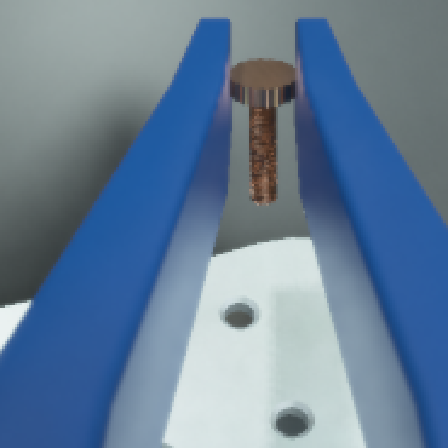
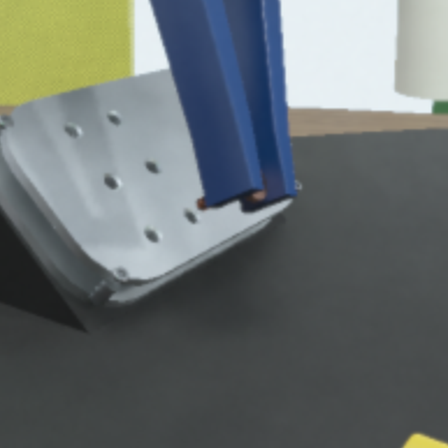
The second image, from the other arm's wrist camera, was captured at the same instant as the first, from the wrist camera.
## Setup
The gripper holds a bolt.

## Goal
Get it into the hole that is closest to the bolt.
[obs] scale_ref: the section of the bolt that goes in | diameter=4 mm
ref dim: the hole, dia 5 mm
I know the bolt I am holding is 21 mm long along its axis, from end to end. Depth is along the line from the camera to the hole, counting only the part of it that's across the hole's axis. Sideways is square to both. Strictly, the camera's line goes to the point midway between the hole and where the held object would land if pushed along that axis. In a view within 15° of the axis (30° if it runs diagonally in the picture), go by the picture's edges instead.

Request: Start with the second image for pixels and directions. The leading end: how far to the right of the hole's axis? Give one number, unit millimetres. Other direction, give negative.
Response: +3.7

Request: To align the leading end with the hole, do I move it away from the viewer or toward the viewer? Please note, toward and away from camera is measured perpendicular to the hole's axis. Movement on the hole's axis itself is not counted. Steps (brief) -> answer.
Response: The second image: leading end at (200, 204), hole at (153, 234)
The first image: leading end at (263, 197), hole at (239, 313)
Let g be the gap along the axis, d the offset away from the second image's camera, and s the offset to the right in the second image
s ≈ 3.7 mm
In the second image it looks 15.1 mm out along the axis: 0.77 g + 0.64 d - 0.01 s = 15.1
In the first image it looks 17.3 mm out along the axis: 0.5 g - 0.54 d + 0.68 s = 17.3
Solving: g = 24.0 mm, d = -5.2 mm
Answer: Away
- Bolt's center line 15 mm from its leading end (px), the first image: (263, 109)
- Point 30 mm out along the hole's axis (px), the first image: (249, 205)
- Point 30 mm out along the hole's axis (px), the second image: (211, 175)
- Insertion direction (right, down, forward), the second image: [-0.56, 0.49, 0.67]
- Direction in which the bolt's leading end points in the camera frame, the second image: [-0.67, 0.20, 0.71]
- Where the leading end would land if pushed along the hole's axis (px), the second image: (153, 251)
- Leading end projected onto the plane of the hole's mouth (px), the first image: (254, 282)

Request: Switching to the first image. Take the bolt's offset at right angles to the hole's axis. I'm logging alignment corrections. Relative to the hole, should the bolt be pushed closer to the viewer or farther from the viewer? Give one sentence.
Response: It should be pushed closer to the viewer.

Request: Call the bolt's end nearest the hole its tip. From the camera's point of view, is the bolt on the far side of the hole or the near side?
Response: The far side
